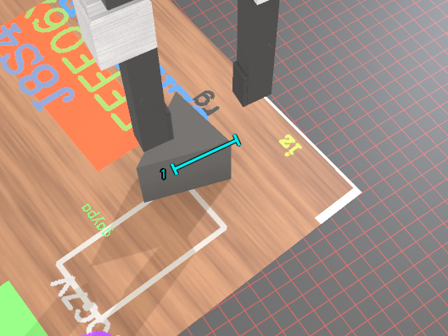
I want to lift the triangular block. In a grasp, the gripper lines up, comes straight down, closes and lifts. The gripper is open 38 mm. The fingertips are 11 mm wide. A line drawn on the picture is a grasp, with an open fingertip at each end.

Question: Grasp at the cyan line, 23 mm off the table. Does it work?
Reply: No.
